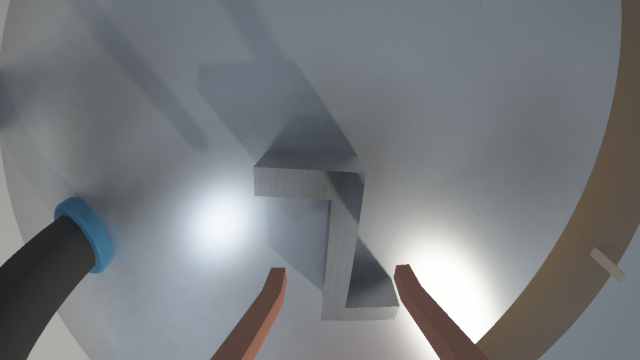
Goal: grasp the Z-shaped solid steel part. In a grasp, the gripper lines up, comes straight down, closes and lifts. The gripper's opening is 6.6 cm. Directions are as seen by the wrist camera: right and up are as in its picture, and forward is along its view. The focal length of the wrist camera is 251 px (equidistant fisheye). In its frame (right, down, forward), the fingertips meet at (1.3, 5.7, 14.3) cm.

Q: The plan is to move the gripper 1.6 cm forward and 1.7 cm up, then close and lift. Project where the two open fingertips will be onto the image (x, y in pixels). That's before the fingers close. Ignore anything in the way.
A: (288, 240) and (389, 238)

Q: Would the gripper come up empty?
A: No.
